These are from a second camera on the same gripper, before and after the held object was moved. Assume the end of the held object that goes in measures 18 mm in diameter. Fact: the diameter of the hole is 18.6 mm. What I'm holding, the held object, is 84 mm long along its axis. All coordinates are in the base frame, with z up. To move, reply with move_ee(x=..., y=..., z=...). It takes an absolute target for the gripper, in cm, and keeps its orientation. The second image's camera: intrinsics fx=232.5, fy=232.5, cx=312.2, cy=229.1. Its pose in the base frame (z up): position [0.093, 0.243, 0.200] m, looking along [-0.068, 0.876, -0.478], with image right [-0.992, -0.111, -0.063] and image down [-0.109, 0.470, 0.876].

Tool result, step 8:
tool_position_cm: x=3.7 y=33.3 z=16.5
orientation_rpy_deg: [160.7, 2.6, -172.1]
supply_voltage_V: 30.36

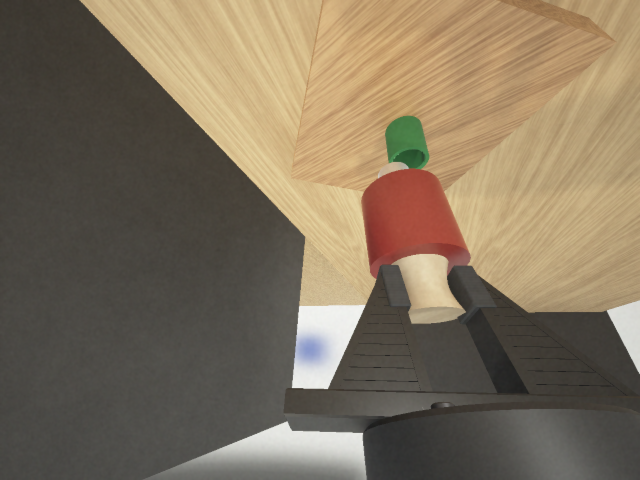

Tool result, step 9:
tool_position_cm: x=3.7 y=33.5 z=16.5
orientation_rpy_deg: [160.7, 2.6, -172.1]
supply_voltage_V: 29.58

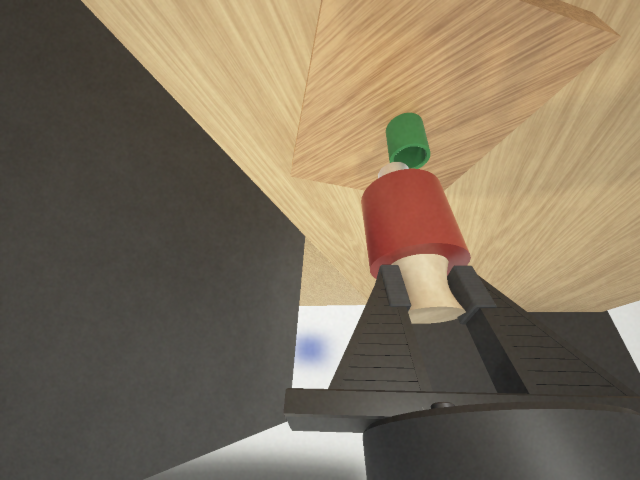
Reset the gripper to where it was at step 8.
move_ee(x=3.7, y=33.3, z=16.5)

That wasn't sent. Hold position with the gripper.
move_ee(x=3.7, y=33.5, z=16.5)
